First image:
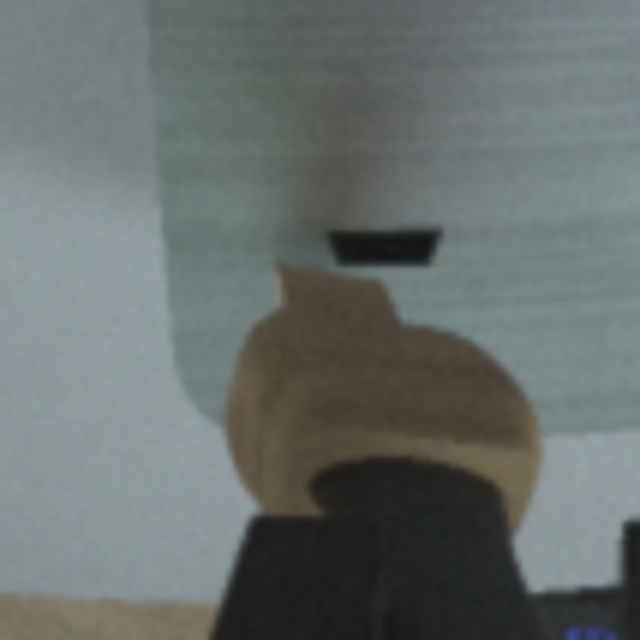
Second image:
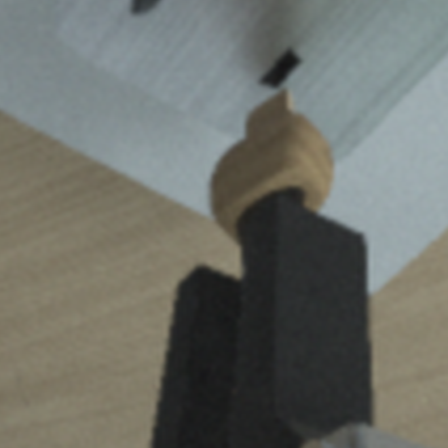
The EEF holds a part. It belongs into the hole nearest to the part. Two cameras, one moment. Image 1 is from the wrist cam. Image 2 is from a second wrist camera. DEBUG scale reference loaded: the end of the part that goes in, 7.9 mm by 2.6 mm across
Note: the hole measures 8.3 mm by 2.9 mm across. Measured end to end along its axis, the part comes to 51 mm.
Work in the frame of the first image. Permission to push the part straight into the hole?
No. Tilt the part's tail end 9° left and 3° to the far side, pivoting on its leading end. Roll it 18° counterclockwise, as seen from its tail end. Move the part 4.4 mm right and 1.3 mm to the near side. Then slide it straight in.
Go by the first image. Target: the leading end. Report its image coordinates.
(324,285)
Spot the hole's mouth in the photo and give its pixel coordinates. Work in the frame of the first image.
(384,248)
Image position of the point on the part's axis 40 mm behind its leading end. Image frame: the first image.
(459,615)
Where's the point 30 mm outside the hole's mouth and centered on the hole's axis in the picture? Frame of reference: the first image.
(410,490)
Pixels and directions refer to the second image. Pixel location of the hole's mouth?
(281,70)
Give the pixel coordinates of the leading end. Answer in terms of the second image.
(271,105)
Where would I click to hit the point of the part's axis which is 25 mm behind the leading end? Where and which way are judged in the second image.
(270,197)
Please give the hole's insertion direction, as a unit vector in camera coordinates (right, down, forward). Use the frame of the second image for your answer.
[0.00, -0.60, 0.80]
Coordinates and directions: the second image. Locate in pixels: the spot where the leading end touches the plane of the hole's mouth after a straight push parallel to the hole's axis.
(272,92)
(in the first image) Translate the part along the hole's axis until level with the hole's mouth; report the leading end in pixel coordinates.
(323,265)
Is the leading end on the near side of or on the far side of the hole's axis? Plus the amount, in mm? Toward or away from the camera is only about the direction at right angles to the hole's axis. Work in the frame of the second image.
far side, 4.5 mm
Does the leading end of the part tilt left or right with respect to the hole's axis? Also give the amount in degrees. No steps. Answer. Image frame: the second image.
left, 1°
